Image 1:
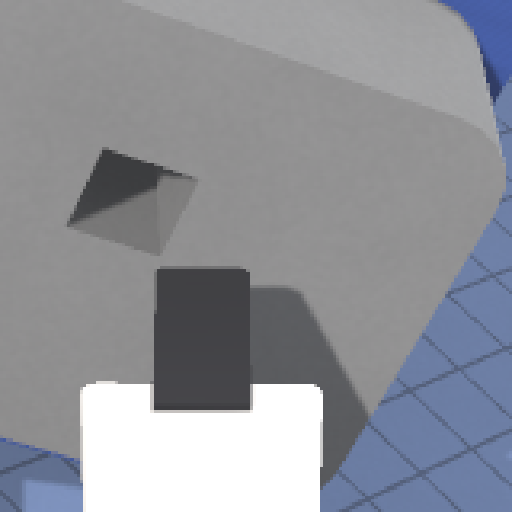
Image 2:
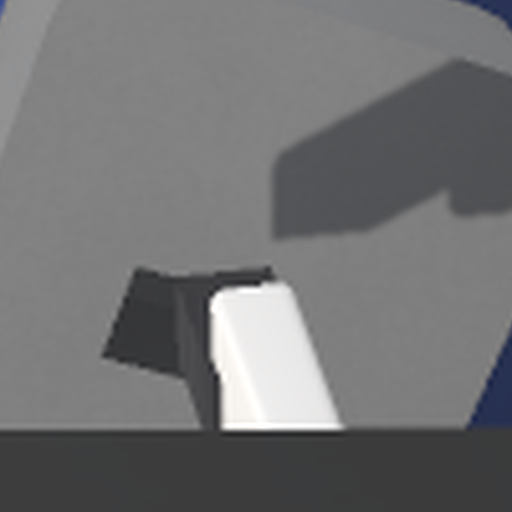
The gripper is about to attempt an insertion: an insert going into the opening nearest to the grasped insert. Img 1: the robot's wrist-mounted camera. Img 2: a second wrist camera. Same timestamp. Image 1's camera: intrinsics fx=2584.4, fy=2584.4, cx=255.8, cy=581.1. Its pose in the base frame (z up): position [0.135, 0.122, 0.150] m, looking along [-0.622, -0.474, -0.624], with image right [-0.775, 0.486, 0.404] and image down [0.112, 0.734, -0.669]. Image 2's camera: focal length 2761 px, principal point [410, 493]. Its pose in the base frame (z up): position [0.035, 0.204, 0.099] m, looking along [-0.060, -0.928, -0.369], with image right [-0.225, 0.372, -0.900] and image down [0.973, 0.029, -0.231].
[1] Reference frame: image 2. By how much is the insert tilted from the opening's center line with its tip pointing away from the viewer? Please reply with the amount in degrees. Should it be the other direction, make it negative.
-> -2.8
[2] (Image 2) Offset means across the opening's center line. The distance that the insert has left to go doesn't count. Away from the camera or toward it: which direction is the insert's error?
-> Toward the camera.
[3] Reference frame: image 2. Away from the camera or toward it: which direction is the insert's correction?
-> Away from the camera.
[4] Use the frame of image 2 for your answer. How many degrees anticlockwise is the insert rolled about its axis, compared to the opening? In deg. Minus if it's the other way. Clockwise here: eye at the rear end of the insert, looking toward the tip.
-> 22.9
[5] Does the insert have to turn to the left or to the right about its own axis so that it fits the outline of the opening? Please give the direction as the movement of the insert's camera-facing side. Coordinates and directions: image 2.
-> right
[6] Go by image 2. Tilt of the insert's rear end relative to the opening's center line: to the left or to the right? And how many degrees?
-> 0.1° right
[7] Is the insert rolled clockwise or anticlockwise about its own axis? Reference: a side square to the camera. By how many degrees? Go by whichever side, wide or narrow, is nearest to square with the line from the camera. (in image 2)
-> 16.4° clockwise
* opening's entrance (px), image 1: [132, 203]
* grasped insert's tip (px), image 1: [202, 297]
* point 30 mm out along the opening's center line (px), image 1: [143, 459]
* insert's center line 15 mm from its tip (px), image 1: [201, 428]
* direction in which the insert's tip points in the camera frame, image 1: [-0.01, -0.71, 0.70]
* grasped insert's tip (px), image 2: [221, 307]
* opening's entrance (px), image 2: [167, 325]
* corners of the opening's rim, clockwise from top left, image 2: [136, 266], [234, 293], [197, 383], [100, 357]
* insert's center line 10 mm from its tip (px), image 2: [246, 373]
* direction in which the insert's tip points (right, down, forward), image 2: [-0.23, -0.53, 0.82]
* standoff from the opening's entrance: 8 mm
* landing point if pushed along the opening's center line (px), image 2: [204, 261]
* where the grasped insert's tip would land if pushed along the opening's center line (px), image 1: [197, 233]
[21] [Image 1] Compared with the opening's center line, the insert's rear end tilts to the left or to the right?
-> left
